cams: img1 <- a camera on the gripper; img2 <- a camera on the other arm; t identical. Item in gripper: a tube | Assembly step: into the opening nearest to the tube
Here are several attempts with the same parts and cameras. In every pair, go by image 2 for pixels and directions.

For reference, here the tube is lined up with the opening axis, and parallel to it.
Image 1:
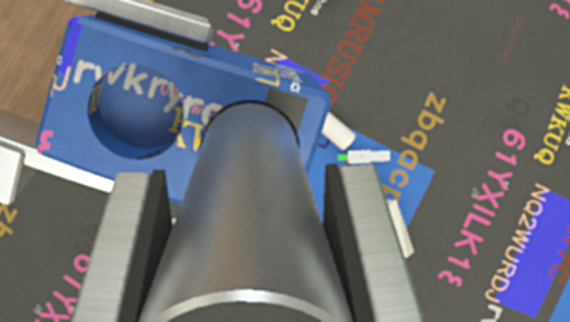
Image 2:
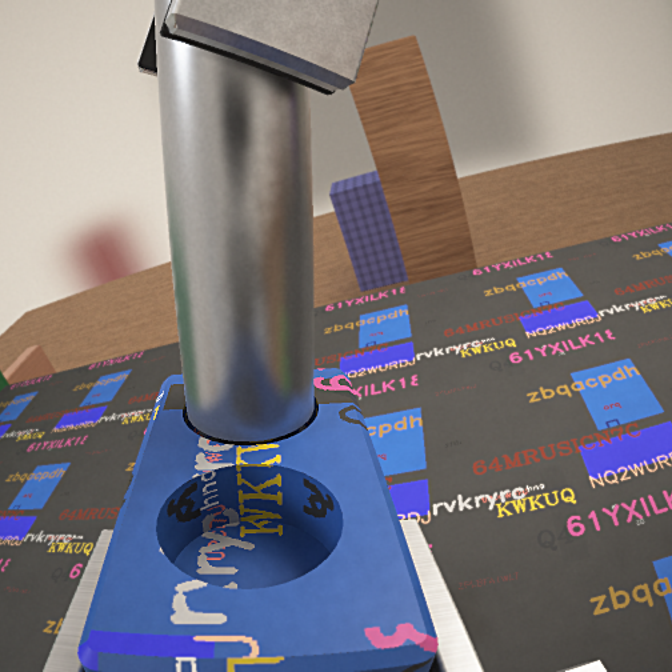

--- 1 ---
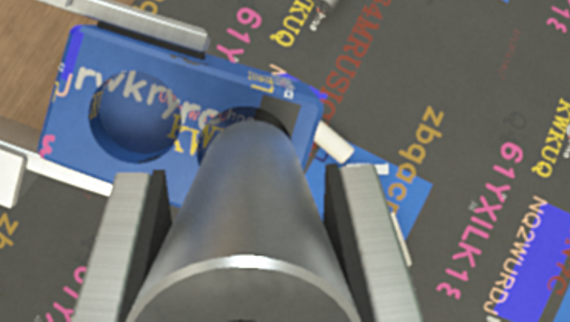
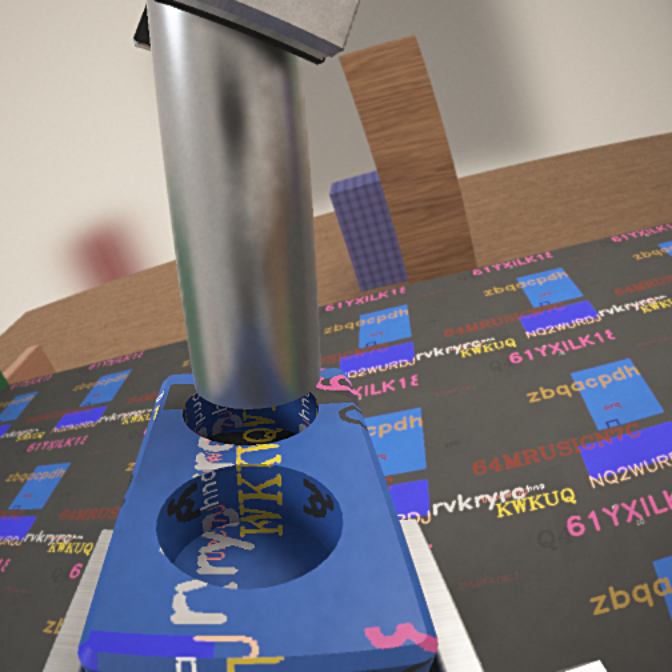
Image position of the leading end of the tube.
(257, 375)

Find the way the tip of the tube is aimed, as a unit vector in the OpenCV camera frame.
[0.09, 0.92, 0.39]
